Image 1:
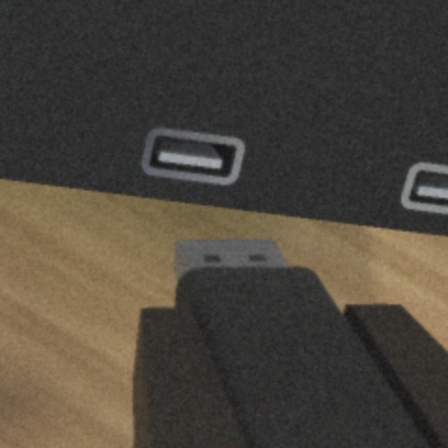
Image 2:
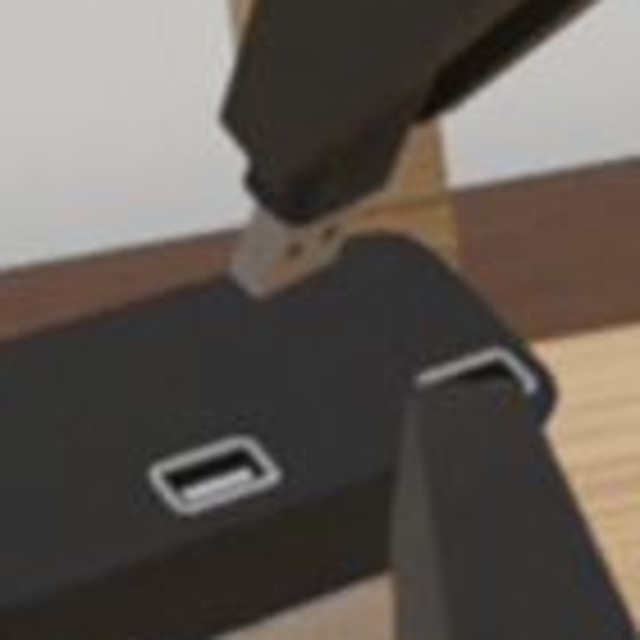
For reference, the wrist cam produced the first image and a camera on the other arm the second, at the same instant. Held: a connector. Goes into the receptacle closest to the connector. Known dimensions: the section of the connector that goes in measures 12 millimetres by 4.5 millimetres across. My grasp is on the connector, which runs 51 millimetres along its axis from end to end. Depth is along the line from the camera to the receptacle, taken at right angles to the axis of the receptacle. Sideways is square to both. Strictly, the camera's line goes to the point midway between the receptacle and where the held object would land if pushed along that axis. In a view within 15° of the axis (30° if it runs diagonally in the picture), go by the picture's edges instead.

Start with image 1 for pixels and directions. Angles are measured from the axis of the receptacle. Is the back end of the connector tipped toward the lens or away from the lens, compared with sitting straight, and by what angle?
Away from the lens, 2°

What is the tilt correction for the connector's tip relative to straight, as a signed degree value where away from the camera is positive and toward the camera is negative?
+2°

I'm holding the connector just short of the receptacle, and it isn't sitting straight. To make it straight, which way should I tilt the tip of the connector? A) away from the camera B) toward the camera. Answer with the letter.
A

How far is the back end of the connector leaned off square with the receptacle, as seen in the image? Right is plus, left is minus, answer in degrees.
-2°

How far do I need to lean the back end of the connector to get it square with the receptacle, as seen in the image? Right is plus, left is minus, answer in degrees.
2°

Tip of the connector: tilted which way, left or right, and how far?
2° to the right

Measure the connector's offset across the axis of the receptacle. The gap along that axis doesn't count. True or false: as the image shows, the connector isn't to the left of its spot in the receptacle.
False

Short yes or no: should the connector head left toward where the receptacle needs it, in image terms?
No

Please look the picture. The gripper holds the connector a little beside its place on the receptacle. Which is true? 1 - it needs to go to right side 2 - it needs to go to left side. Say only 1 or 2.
1

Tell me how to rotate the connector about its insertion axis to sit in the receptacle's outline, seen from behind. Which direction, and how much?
Clockwise, 8 degrees

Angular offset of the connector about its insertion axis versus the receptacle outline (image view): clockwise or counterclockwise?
counterclockwise

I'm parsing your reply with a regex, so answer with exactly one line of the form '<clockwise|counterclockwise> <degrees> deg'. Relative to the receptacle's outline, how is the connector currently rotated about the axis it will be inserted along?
counterclockwise 8 deg
